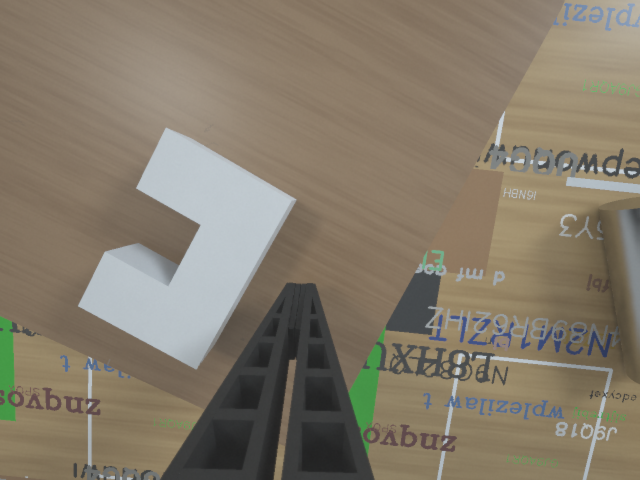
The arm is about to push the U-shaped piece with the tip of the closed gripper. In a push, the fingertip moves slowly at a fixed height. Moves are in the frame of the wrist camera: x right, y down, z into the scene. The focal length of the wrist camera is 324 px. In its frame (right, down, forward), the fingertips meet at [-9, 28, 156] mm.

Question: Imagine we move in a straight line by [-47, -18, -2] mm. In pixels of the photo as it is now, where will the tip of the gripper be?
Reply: [202, 259]

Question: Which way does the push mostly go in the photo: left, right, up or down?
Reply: left

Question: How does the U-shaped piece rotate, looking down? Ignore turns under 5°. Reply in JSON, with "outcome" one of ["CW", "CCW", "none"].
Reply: {"outcome": "none"}
